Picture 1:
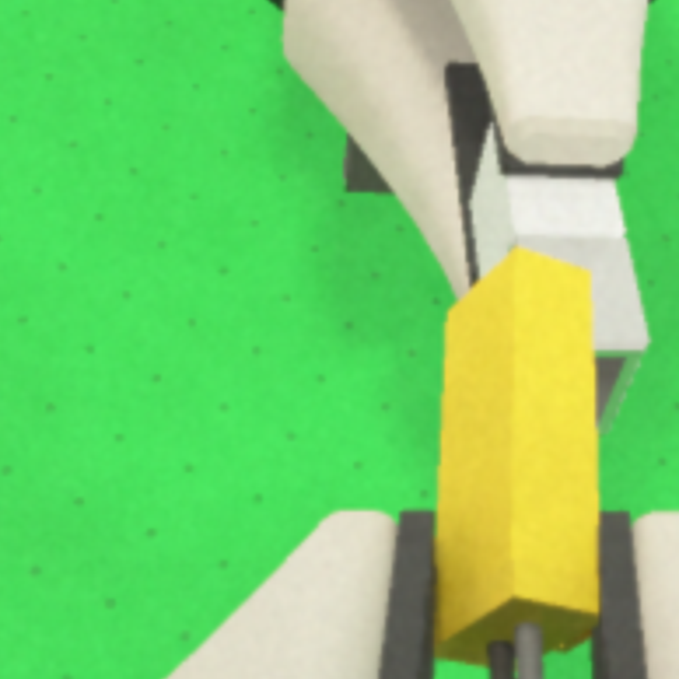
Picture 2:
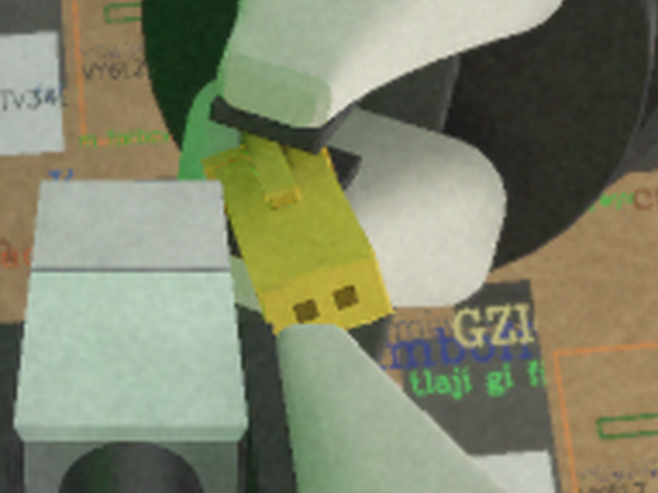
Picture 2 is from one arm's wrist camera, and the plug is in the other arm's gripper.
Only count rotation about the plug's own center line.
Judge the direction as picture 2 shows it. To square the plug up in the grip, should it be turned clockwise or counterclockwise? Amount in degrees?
clockwise, 29 deg
